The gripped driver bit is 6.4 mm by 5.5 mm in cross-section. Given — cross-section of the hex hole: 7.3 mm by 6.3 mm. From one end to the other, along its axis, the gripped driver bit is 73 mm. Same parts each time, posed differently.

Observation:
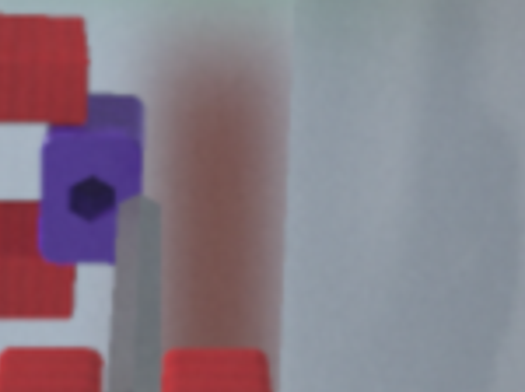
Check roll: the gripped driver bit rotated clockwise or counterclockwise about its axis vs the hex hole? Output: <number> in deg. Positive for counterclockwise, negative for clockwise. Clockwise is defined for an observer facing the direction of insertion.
+1
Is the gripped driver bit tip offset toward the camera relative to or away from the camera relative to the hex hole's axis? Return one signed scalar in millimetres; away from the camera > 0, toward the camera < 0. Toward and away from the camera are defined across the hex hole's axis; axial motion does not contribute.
-2
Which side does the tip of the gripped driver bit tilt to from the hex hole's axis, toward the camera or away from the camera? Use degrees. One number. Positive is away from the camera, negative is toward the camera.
-2
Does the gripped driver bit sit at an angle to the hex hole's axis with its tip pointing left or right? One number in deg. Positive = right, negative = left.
-1
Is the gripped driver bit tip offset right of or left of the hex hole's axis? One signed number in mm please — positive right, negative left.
+7

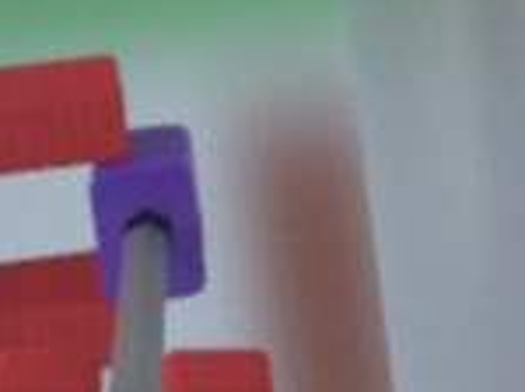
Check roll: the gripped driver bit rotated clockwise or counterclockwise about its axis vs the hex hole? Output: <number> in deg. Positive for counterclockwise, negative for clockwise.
-9
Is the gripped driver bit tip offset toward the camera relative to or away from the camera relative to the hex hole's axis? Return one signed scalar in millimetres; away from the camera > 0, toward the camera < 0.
+1
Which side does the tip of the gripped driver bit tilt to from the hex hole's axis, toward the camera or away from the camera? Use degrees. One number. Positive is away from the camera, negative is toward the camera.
0
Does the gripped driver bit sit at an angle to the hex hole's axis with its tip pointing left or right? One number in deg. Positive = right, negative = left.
0
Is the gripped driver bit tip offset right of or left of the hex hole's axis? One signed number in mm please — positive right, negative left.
0

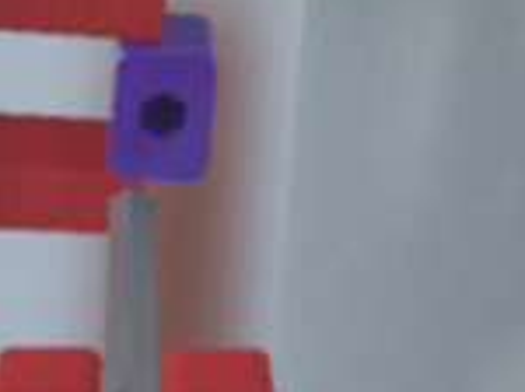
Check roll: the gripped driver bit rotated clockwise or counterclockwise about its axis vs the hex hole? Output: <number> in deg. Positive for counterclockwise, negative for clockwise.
+4
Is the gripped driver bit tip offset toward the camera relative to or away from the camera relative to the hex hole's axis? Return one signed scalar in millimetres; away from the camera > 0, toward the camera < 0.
+9
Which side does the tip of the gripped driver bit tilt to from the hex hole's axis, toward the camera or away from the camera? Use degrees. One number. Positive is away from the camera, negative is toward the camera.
-1
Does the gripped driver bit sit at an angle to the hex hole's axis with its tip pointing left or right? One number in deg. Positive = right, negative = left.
-1
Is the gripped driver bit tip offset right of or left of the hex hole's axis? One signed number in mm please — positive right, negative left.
-4

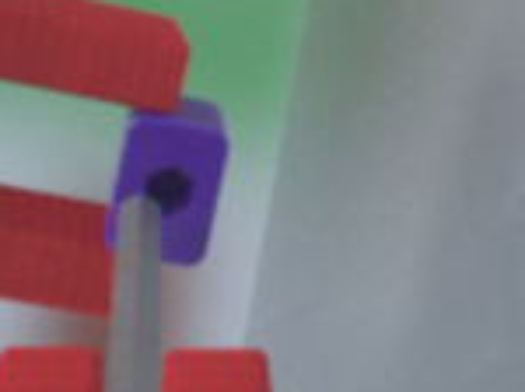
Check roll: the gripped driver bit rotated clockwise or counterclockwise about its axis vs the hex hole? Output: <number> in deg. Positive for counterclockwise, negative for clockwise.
+11
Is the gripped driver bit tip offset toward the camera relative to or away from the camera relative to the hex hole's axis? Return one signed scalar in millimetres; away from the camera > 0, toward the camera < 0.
+2
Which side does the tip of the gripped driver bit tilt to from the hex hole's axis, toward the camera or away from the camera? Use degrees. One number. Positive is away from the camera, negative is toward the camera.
-9
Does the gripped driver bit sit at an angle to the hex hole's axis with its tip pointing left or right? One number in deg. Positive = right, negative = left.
0
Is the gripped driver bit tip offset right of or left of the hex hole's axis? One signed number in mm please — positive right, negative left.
-4

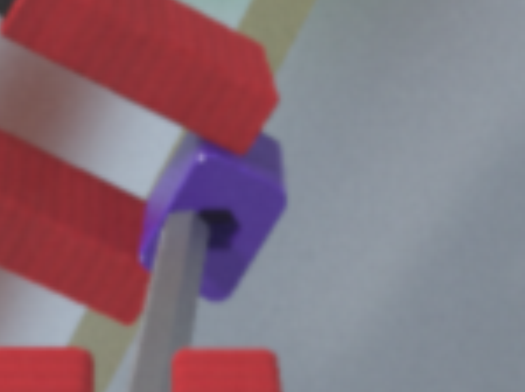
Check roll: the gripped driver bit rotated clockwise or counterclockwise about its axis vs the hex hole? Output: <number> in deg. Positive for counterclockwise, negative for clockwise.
+8
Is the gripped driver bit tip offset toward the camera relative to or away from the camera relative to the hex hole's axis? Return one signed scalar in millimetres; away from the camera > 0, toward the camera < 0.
0
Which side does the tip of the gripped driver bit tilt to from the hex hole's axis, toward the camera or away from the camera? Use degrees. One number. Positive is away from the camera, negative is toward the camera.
+1
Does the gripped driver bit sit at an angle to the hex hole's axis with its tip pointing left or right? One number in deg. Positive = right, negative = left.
+3
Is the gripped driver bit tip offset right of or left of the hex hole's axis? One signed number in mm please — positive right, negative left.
-4

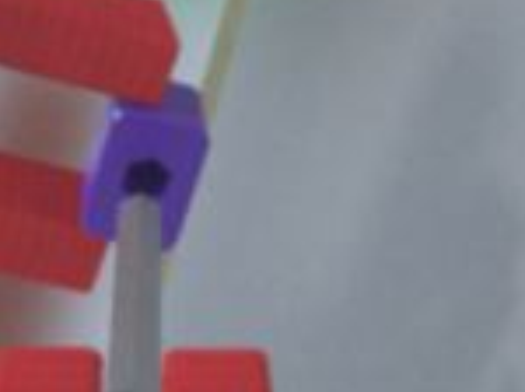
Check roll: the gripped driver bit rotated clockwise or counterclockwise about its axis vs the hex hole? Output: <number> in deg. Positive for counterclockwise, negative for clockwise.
+16
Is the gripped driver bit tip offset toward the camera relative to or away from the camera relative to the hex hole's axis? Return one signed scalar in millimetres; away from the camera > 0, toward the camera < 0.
+1
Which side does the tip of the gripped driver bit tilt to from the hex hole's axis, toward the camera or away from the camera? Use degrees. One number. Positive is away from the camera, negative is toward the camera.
-2
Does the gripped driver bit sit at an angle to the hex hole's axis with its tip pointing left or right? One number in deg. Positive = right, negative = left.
+2
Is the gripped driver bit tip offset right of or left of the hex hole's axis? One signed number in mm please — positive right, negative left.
-1

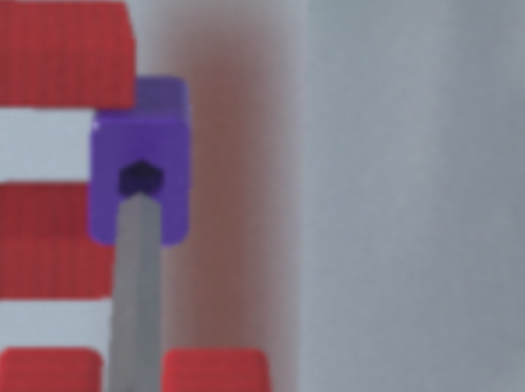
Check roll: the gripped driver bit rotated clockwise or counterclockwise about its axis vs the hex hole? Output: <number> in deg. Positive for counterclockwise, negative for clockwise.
0
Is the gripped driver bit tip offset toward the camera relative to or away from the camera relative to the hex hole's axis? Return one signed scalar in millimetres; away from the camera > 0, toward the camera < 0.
0
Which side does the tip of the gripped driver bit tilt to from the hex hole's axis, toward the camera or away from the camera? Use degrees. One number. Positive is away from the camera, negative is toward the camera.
0
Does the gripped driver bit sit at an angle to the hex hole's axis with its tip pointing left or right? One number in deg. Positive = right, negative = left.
0
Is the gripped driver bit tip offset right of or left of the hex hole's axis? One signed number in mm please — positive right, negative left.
0

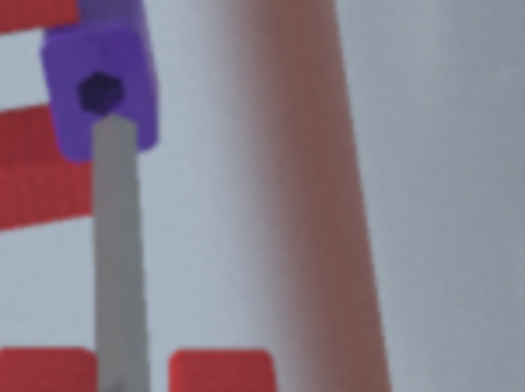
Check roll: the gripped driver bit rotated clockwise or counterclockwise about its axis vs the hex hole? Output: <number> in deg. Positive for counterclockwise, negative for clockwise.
-10
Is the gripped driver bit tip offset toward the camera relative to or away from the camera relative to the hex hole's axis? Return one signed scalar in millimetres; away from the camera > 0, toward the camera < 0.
0
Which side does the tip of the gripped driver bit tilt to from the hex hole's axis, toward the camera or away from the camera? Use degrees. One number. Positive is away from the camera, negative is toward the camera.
-12
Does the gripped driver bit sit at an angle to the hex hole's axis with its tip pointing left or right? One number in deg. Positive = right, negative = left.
-3
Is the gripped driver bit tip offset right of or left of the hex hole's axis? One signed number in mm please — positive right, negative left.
+2
